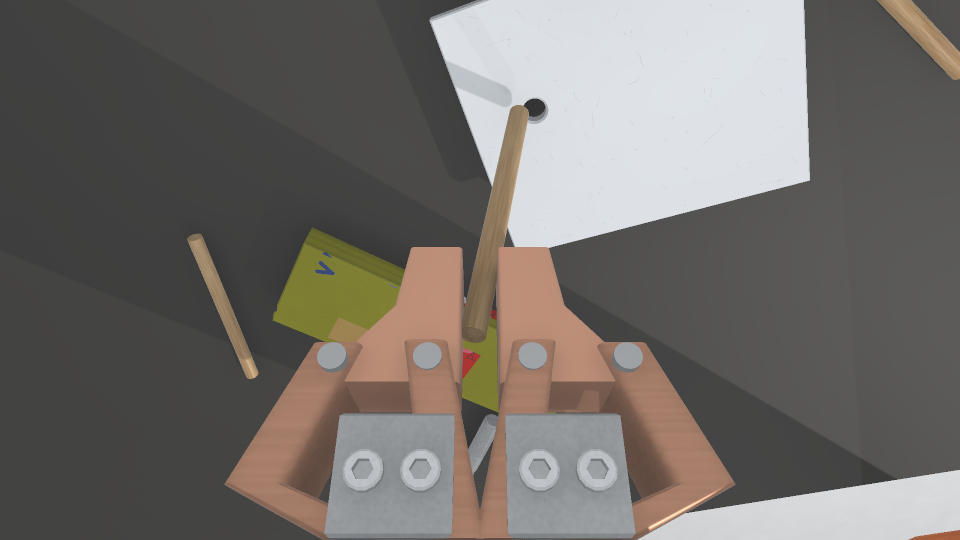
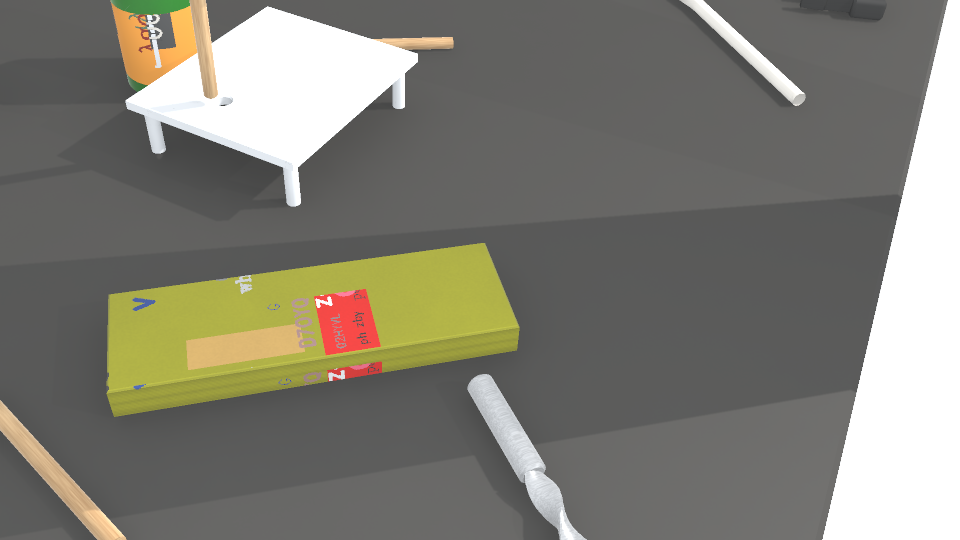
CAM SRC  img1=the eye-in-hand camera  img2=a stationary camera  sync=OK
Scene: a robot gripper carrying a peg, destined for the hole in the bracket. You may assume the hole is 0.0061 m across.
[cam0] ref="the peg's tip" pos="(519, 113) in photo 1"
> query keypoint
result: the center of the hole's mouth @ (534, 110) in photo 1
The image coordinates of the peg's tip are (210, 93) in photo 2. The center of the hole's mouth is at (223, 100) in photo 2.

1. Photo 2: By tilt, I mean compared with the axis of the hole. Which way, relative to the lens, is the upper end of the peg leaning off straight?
Toward the lens

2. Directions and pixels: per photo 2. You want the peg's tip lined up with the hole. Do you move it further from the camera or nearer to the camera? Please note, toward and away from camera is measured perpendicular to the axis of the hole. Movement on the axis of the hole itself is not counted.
further

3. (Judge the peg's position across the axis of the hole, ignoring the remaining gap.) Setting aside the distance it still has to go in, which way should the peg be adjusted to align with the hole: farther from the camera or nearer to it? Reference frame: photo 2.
Farther
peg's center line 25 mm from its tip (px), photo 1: (505, 177)
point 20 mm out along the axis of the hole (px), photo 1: (536, 141)
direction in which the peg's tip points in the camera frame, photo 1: [0.17, -0.76, 0.63]
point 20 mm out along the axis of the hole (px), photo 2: (215, 50)
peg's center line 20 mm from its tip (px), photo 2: (205, 52)
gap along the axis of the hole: 4 mm
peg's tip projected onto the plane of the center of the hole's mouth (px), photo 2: (212, 103)
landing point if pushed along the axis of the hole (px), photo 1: (519, 107)

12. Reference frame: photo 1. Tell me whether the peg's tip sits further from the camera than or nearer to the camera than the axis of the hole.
nearer

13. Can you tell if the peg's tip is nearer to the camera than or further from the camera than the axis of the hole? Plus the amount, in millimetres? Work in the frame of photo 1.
1 mm nearer
